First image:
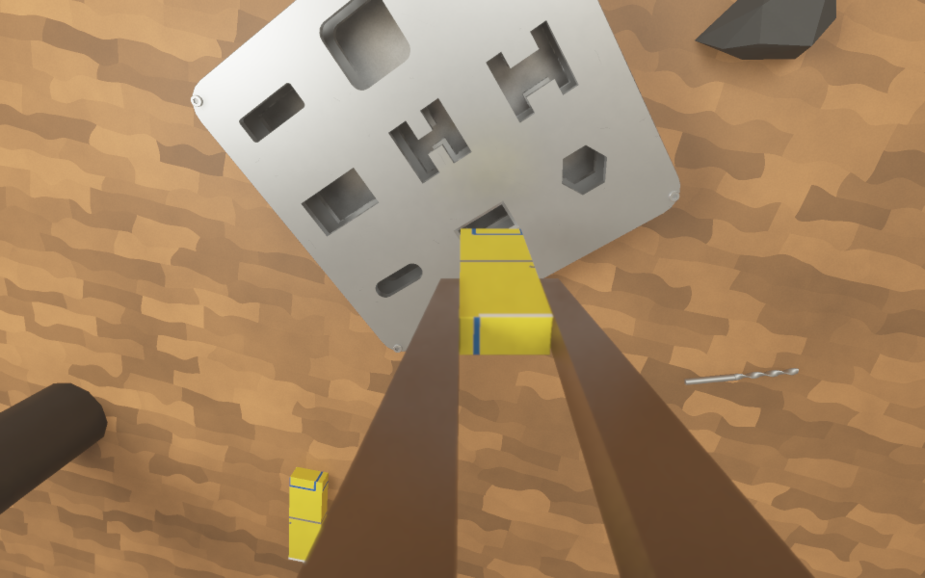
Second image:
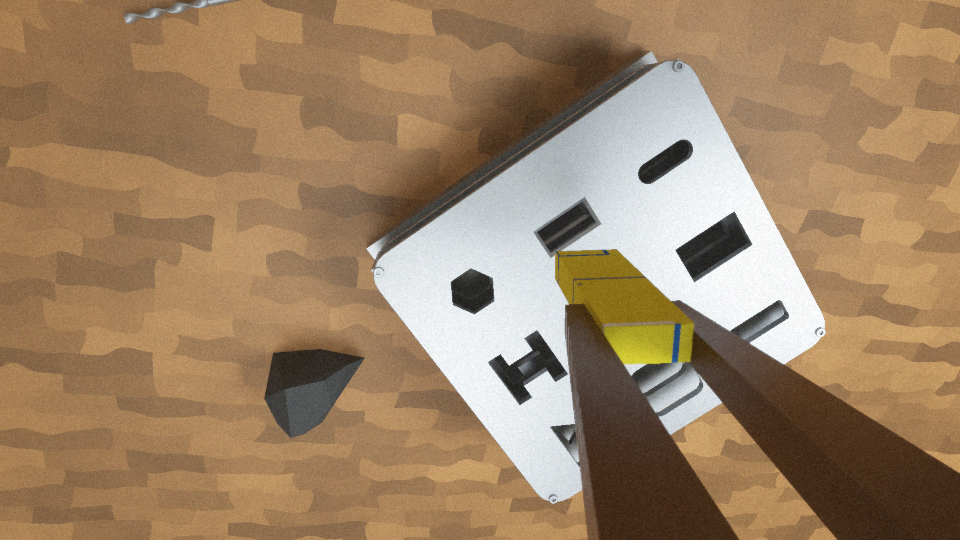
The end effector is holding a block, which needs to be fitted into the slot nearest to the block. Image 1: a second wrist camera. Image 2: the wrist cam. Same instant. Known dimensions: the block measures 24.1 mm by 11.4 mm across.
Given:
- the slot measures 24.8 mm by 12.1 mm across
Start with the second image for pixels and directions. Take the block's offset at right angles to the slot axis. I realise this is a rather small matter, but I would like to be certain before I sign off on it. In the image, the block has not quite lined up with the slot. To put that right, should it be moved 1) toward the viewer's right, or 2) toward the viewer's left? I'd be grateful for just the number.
1

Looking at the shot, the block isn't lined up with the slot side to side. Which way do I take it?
Right

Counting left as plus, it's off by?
1 mm

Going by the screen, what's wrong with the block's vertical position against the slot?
It's low

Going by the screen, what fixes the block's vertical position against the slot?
Bring it higher

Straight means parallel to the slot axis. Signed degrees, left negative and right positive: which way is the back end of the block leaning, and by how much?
-2°

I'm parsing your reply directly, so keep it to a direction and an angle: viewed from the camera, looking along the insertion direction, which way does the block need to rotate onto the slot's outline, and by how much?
counterclockwise 33°

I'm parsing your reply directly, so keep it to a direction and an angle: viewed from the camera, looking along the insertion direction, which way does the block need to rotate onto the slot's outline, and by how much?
counterclockwise 33°

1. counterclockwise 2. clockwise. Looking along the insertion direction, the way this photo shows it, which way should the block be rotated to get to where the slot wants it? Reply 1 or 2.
1
